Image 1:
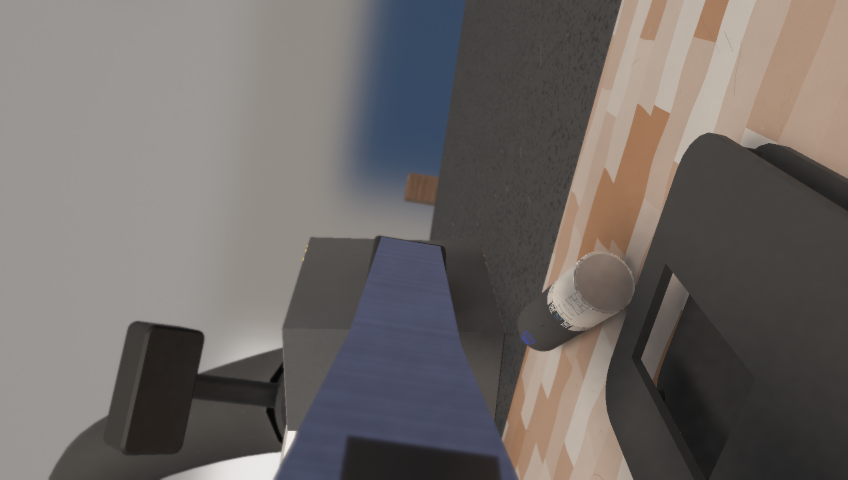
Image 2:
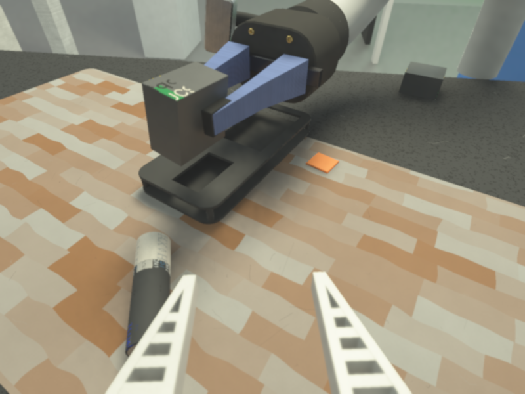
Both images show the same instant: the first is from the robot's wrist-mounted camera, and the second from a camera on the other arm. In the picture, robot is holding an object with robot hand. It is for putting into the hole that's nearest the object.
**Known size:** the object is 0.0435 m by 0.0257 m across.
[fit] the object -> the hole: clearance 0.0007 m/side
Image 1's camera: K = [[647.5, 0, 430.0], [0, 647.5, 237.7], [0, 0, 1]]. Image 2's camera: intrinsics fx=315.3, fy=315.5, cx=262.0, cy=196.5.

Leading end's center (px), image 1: (486, 328)
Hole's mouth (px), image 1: (681, 366)
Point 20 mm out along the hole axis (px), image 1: (591, 353)
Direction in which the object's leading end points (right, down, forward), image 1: [1.00, 0.03, 0.06]
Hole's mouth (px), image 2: (204, 170)
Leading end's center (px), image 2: (189, 142)
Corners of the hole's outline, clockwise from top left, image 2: (171, 179), (208, 152), (234, 162), (198, 192)
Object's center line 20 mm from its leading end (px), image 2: (188, 116)
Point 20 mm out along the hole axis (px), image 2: (201, 149)
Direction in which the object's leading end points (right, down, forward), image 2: [-0.13, 0.70, 0.70]
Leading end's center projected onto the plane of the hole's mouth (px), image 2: (196, 187)
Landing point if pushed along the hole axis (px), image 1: (642, 350)
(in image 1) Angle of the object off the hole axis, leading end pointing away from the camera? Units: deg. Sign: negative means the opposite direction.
-2
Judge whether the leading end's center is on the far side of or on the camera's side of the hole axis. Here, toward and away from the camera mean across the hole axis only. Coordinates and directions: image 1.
Far side
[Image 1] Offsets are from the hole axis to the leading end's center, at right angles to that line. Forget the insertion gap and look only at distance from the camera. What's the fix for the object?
Move it toward the camera.
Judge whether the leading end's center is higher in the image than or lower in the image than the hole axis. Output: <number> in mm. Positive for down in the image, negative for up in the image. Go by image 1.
-2.2
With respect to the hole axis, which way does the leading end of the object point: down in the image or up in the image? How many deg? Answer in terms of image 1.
7° up
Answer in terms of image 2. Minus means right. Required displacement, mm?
-7.2 mm
